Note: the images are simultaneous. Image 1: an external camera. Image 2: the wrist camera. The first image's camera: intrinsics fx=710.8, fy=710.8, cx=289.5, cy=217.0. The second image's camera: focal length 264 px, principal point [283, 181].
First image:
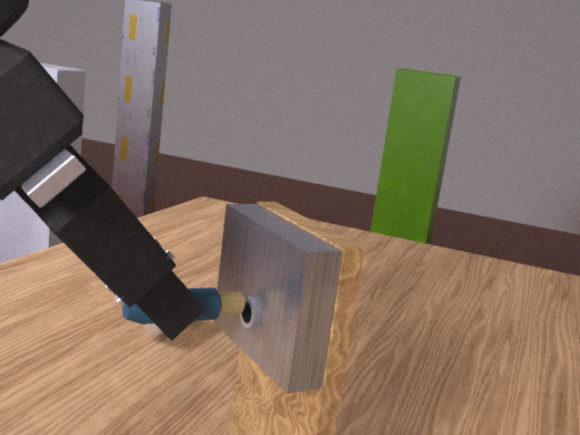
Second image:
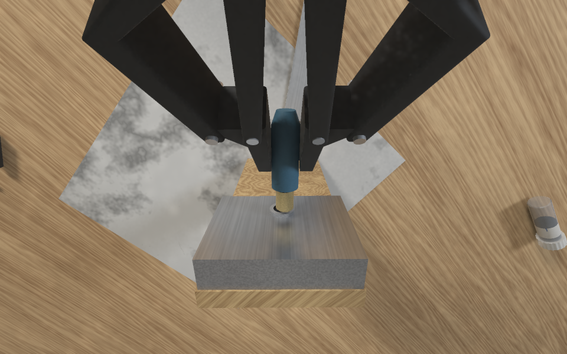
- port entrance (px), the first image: [246, 312]
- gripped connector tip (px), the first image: [242, 302]
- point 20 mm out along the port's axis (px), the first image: [205, 316]
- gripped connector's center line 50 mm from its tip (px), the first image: [134, 307]
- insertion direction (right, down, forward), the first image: [0.86, -0.01, 0.51]
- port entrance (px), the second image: [282, 208]
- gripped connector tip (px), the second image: [284, 209]
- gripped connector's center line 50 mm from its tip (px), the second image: [285, 117]
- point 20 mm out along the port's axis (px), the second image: [281, 175]
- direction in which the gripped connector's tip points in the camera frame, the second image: [-0.01, 0.91, 0.41]
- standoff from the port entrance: 1.8 mm
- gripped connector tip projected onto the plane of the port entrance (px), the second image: [284, 212]
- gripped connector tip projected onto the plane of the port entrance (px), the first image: [246, 301]
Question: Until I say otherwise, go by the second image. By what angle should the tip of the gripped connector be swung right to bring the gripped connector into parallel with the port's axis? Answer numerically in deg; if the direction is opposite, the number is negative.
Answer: 0.9
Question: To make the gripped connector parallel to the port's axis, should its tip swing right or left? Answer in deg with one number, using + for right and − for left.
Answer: 0.9
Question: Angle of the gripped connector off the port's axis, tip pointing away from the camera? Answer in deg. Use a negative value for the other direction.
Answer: 1.1
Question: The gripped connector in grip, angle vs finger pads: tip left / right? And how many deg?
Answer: left, 0.9 degrees
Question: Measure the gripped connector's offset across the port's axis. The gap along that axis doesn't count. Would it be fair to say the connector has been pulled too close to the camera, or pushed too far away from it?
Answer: pulled
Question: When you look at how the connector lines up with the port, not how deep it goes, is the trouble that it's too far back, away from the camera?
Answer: No
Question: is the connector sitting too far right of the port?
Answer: yes
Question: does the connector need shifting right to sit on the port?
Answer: no
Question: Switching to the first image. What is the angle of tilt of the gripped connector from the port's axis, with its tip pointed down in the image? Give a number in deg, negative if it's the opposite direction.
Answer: 1.4
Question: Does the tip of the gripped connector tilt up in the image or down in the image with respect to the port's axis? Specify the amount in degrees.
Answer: down, 1.4 degrees
